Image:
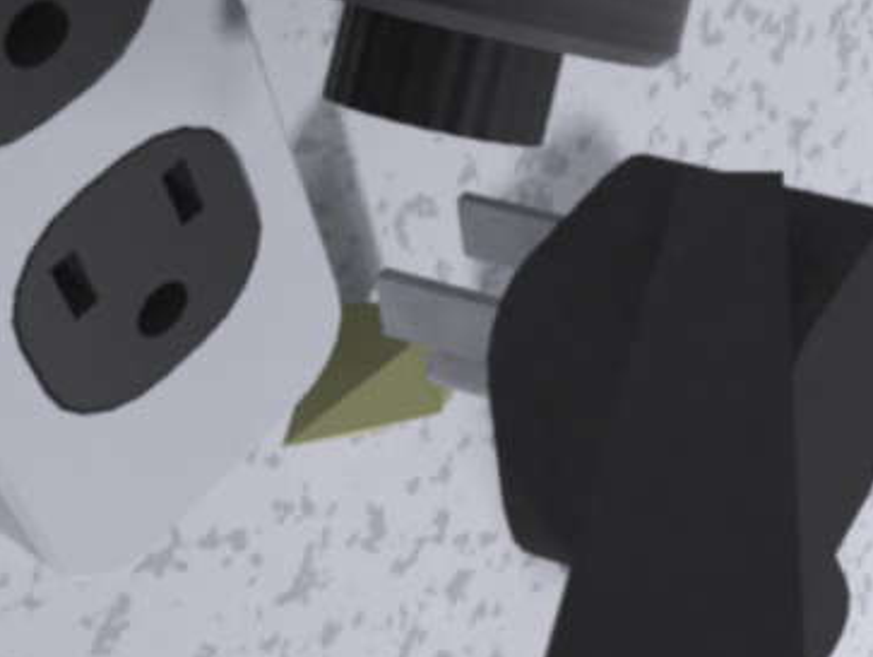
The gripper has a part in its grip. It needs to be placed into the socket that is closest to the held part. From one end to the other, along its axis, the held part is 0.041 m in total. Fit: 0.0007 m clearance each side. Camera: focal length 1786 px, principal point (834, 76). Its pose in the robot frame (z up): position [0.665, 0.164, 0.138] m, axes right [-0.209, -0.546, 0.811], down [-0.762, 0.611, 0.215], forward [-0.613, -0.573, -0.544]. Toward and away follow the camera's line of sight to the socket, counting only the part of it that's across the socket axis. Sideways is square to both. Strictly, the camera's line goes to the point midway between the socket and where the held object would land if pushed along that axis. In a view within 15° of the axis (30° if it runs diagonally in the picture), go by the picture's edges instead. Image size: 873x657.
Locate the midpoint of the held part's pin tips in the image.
(429, 305)

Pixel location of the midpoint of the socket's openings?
(145, 272)

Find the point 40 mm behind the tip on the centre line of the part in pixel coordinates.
(835, 416)

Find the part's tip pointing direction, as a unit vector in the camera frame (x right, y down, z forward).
[-0.93, -0.19, 0.33]

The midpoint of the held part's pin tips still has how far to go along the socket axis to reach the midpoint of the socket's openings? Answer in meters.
0.025 m

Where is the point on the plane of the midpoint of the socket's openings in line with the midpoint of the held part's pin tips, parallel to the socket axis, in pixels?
(235, 190)

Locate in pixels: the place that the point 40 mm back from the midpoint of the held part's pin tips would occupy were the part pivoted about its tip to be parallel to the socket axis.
(793, 523)

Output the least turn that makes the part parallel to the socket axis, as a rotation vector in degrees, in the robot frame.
[-11, -7, -3]

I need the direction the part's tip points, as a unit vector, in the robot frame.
[0.14, 0.20, -0.97]

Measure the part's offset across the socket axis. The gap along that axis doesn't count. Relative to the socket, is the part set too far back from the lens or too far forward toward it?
Too far back from the lens, 4 mm.

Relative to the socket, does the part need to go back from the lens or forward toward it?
Forward toward the lens, 4 mm.

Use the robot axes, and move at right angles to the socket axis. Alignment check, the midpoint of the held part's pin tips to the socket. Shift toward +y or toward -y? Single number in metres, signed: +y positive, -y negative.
0.011

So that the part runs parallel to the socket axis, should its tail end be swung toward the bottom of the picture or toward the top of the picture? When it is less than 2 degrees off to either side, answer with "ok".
Down

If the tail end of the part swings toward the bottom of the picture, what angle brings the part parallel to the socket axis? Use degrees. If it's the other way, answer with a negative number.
13

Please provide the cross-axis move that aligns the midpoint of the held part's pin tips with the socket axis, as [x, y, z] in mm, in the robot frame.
[-0.3, 11.4, -0.1]

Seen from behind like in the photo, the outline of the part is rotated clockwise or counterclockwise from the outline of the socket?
clockwise
